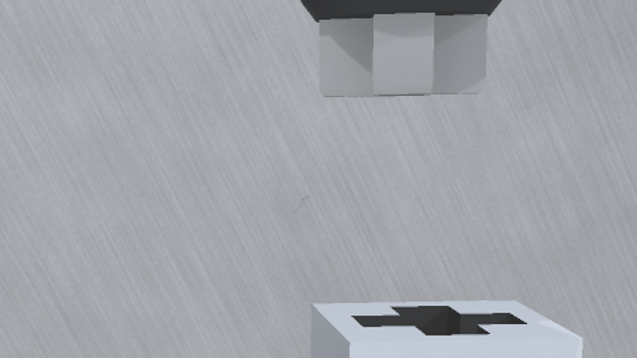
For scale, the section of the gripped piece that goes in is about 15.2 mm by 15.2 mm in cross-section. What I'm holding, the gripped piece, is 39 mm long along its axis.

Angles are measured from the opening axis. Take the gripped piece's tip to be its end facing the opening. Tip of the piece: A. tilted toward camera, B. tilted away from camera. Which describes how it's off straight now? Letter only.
A

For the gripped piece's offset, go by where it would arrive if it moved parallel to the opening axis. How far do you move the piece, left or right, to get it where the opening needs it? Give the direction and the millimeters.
4 mm right
